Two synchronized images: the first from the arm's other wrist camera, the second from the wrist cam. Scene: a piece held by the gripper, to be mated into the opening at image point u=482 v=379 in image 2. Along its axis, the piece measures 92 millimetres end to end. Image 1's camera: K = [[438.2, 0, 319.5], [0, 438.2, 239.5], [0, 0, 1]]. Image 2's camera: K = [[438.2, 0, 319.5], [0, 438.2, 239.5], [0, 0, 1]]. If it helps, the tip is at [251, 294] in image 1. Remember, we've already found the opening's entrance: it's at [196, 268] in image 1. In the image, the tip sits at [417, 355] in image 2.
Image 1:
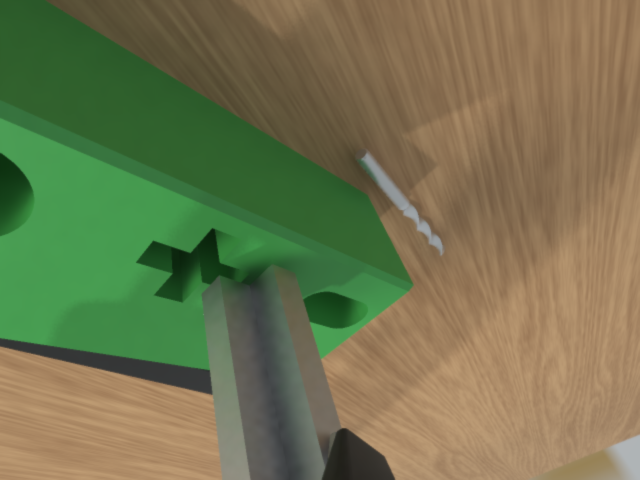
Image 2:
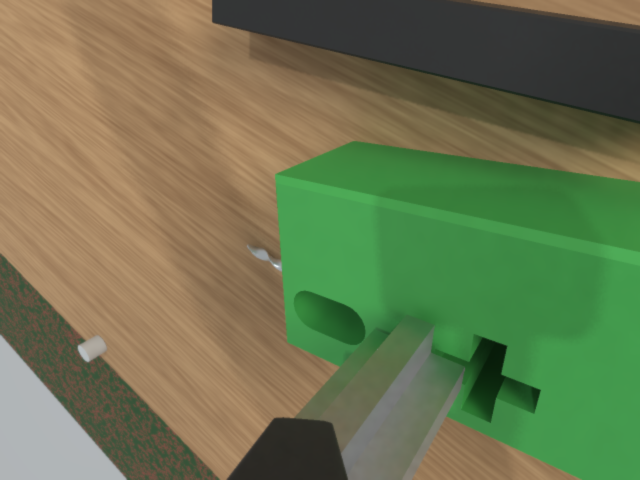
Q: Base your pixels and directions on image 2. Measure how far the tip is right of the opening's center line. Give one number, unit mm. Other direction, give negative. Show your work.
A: Tip at [417, 355], opening at [482, 379]
Gap along the axis ≈ 1.6 mm
Pushed straight in, it lands at [420, 351]
Its miss has a component of 67.9 px left
Scale that way ≈ 4.44 px/mm
Offset = 67.9 / 4.44 = 15.3 mm
Answer: -15.3
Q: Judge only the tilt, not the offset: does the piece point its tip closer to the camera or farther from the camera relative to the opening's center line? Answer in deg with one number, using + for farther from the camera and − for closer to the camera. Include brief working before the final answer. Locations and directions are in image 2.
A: If it were straight, the piece would be seen about 45° from end-on
It's seen about 45° from end-on
Its rear end leans 45 - 45 = 0°
Answer: 0
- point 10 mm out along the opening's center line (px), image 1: [200, 304]
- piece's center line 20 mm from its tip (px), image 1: [266, 368]
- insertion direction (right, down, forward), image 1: [-0.26, -0.71, 0.65]
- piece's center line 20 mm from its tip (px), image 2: [379, 408]
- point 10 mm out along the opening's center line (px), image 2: [468, 408]
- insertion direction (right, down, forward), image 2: [0.57, -0.38, 0.72]
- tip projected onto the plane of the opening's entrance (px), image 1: [250, 288]
